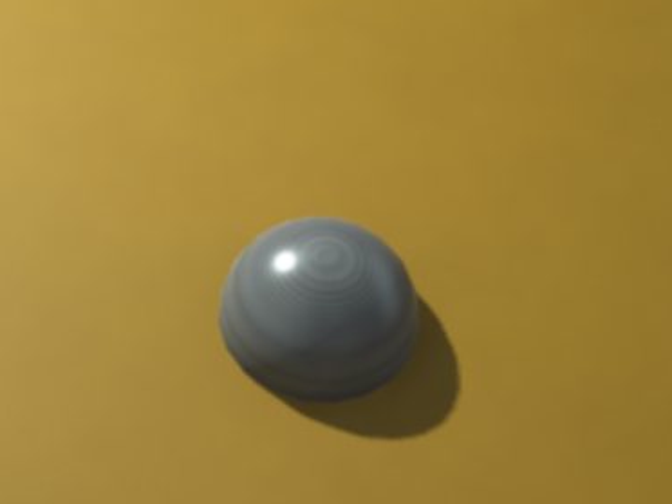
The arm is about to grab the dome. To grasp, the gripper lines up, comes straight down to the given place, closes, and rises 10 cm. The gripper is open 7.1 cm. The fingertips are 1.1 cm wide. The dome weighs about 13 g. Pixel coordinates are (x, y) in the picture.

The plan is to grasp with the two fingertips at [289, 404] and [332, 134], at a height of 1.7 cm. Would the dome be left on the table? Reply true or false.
true
